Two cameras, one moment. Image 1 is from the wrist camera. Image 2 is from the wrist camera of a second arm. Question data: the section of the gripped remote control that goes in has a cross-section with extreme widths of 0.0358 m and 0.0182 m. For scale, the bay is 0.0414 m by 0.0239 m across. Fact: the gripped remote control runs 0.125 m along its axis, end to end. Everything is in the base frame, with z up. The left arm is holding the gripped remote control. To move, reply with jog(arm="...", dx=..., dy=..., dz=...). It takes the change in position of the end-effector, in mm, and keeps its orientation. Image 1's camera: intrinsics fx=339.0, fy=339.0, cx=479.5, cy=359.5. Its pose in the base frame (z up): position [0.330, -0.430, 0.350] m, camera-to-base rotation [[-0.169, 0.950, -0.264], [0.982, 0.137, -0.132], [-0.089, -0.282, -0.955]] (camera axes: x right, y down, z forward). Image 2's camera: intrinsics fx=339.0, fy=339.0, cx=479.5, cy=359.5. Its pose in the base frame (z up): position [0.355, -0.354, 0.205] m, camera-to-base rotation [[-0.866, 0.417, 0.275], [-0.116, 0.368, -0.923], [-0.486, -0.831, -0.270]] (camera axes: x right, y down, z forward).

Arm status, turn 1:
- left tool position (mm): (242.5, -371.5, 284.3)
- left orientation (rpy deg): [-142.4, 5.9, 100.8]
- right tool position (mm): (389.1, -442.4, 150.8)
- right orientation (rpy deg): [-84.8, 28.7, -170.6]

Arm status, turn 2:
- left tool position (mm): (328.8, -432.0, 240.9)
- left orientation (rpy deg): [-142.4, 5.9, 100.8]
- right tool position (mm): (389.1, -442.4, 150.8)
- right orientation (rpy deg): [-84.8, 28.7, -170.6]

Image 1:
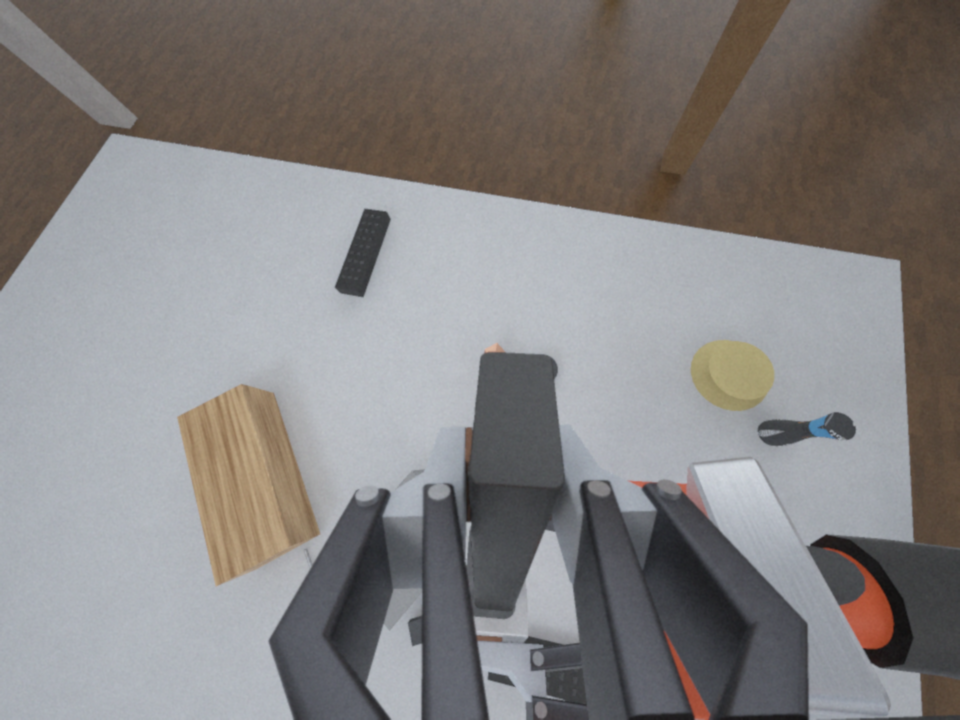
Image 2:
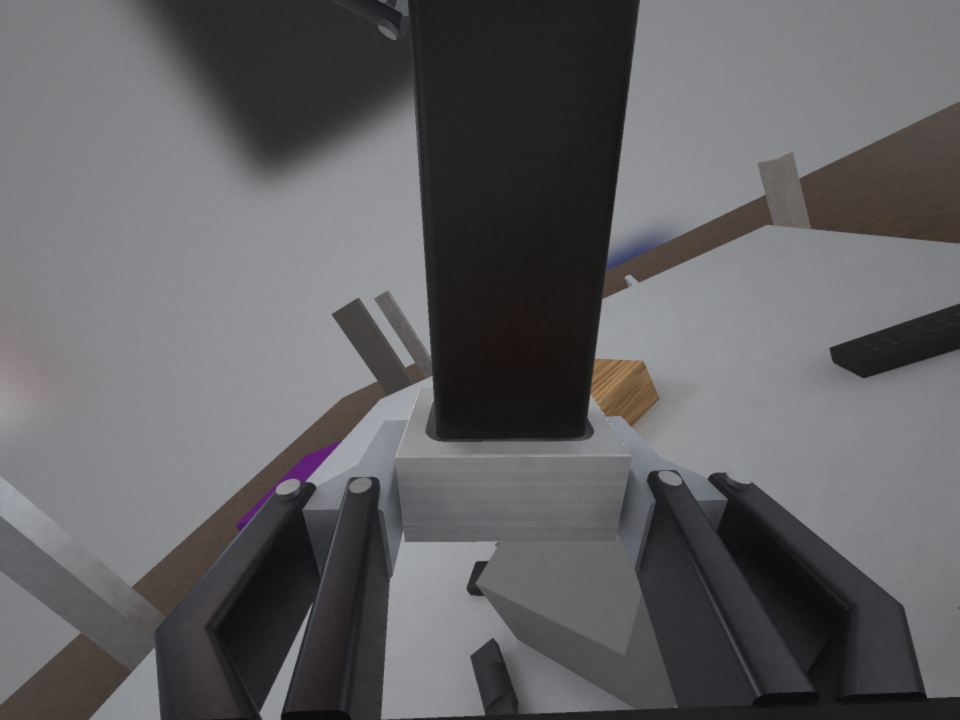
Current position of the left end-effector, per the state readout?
(328.8, -432.0, 240.9)
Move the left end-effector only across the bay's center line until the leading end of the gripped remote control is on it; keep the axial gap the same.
jog(arm="left", dx=0.3, dy=-2.3, dz=0.2)
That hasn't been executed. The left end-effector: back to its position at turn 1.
jog(arm="left", dx=-86.3, dy=60.5, dz=43.4)
